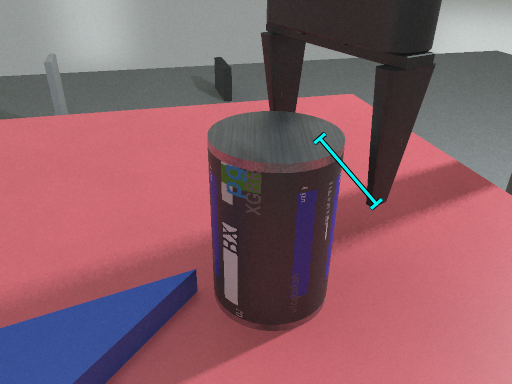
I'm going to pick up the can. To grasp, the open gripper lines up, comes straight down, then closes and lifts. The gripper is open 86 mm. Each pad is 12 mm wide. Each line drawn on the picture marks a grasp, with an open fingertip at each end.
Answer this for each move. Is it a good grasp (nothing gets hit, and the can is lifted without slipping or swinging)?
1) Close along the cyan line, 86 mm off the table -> No.
